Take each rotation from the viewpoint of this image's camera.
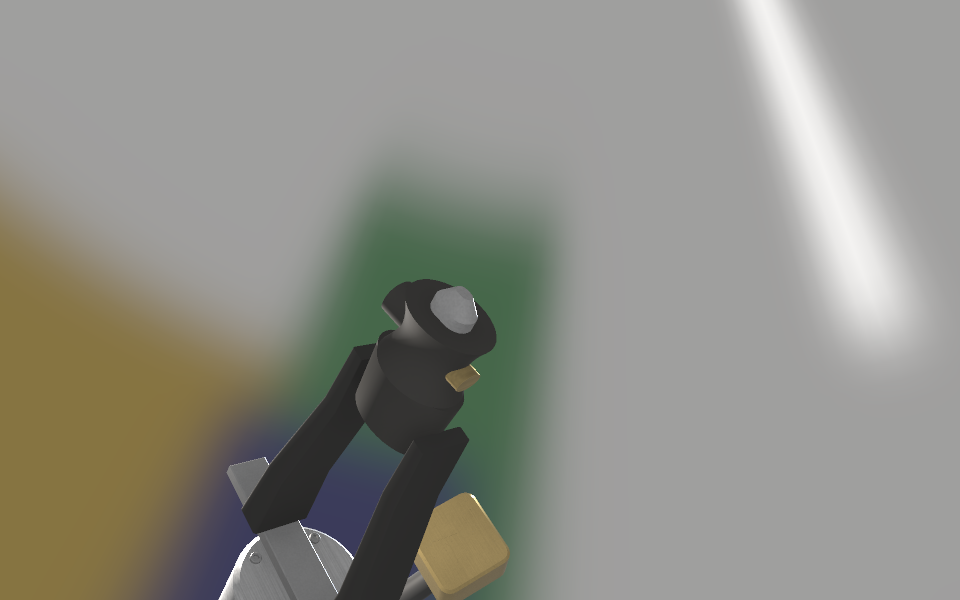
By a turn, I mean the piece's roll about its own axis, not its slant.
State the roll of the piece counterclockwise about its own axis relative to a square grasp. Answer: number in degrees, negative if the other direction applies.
9
